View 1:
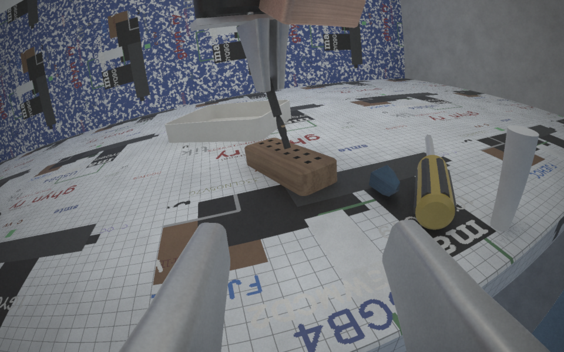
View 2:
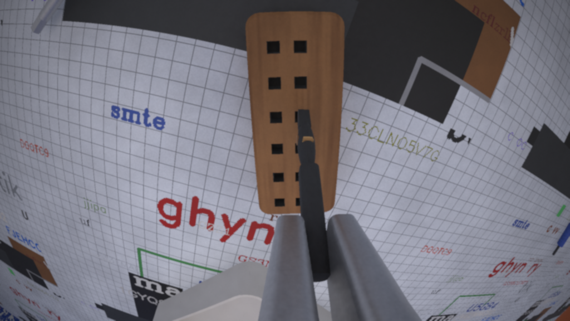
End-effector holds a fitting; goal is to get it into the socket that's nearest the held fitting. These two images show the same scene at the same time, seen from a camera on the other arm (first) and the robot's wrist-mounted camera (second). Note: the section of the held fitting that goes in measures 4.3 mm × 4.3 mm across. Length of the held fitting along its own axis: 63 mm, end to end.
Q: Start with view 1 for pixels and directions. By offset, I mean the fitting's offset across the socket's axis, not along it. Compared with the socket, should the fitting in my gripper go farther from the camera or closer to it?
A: It should go farther from the camera.
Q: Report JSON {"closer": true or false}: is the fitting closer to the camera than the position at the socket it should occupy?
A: {"closer": true}
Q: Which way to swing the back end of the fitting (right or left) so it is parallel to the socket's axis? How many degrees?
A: Right, 10.6°
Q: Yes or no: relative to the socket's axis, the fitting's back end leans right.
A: No
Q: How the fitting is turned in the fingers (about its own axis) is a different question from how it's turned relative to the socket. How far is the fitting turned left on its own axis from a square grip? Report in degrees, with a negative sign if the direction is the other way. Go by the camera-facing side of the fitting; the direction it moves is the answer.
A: 2.4
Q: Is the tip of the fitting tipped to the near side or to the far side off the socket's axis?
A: Near side
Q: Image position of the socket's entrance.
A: [286, 153]
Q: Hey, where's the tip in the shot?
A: [287, 148]
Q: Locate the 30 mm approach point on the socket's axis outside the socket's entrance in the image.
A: [282, 119]
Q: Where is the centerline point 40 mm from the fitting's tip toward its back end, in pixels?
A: [273, 103]
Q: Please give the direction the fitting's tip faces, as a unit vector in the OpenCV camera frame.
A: [0.29, 0.95, 0.11]
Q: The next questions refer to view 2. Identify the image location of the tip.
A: [303, 113]
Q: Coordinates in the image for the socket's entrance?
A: [300, 116]
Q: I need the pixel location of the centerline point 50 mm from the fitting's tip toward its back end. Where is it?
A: [313, 231]
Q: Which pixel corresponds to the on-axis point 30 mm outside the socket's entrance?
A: [307, 147]
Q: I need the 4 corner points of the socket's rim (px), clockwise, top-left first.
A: [295, 111], [306, 111], [306, 122], [295, 122]
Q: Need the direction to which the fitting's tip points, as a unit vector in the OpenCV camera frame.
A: [-0.02, -0.77, 0.64]
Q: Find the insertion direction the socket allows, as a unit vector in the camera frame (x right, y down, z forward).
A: [-0.02, -0.49, 0.87]
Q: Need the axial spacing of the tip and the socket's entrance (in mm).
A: 5 mm
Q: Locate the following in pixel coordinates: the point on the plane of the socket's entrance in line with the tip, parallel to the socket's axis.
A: [302, 109]
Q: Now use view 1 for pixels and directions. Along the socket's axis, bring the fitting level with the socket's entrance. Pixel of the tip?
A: [288, 154]
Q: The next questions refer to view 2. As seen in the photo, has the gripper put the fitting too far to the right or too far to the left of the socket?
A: It has put it too far to the right.
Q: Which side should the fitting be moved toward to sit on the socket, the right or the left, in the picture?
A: left
